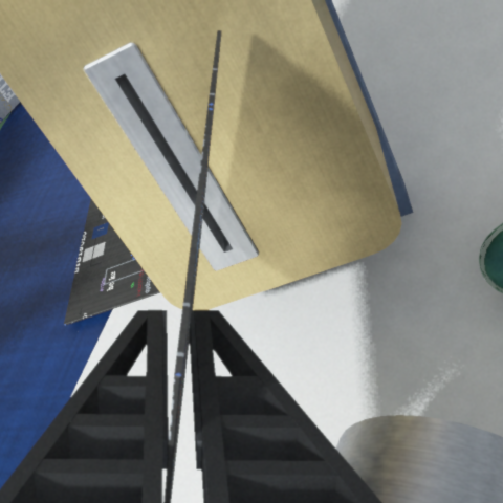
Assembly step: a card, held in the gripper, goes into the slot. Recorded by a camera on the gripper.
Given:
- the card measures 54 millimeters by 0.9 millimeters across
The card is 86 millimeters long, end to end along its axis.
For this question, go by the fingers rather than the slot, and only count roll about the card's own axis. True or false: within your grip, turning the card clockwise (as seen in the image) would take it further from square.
True

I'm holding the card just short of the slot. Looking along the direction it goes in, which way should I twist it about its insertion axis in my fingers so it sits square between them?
Counterclockwise

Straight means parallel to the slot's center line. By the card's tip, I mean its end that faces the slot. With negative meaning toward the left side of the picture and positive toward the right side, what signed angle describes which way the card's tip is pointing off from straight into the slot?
+4°

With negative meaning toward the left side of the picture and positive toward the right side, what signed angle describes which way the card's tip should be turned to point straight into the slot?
-4°

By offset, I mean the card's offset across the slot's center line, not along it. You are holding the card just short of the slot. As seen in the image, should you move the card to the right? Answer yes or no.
No

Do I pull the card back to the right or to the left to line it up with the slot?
left

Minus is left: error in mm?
6.5 mm

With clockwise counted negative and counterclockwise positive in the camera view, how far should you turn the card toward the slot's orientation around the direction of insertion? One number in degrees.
+31°

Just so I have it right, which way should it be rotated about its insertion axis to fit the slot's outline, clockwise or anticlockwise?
Anticlockwise

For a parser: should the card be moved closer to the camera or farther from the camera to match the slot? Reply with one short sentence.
It should be moved farther from the camera.

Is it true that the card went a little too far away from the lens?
No

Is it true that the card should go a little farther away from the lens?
Yes

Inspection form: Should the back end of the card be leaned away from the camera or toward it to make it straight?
The back end should be leaned 2° toward the camera.

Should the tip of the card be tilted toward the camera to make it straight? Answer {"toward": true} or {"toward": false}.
{"toward": false}

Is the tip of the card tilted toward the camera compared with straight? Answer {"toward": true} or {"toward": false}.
{"toward": true}
